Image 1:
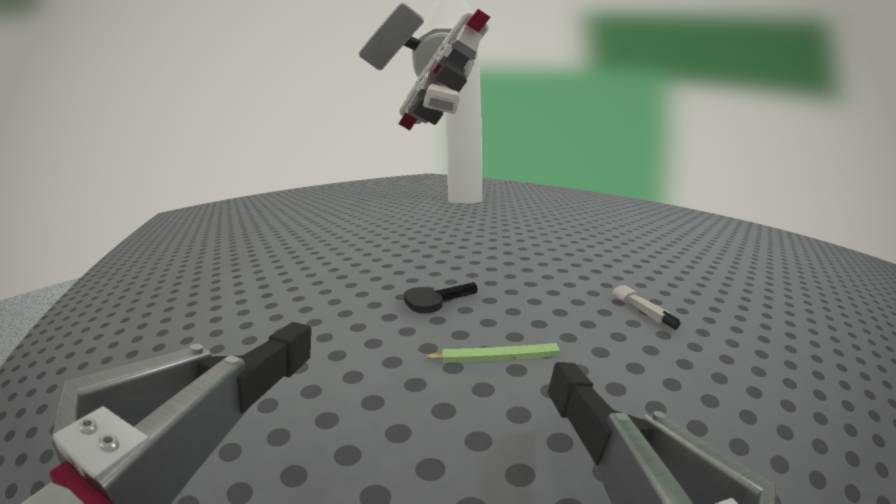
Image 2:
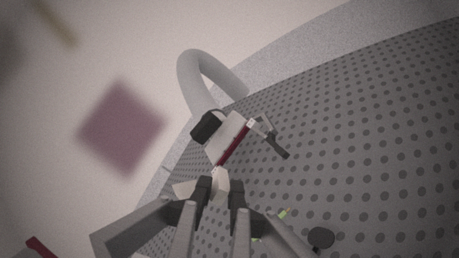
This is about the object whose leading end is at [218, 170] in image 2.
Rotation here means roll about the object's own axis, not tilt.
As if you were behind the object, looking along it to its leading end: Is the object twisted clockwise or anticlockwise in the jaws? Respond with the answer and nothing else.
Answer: Clockwise
